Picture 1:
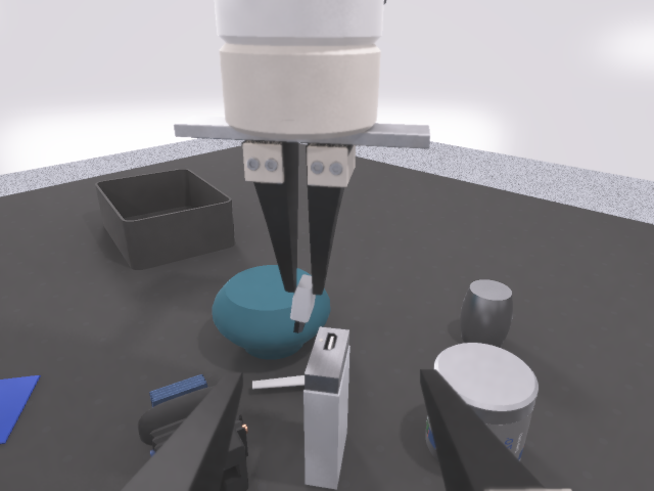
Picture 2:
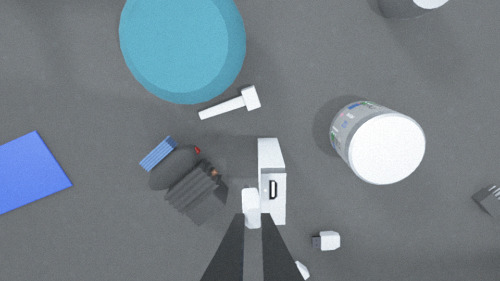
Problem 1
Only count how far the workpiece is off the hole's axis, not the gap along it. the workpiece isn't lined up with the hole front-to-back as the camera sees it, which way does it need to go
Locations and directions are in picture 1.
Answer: forward, toward the camera
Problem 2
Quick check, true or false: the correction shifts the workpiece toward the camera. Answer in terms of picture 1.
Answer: True
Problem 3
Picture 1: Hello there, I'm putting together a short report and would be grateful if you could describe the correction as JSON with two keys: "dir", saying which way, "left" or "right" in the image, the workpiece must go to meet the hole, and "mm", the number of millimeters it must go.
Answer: {"dir": "right", "mm": 17}
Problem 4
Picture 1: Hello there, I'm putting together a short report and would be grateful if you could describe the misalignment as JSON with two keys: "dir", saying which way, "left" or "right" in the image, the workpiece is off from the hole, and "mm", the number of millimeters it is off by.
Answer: {"dir": "left", "mm": 17}
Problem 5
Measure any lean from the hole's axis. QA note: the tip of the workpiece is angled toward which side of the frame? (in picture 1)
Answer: Left
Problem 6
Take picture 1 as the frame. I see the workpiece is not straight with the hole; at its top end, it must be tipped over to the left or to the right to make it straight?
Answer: It must be tipped to the left.
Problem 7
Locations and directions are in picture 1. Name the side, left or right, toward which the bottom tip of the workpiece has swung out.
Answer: left
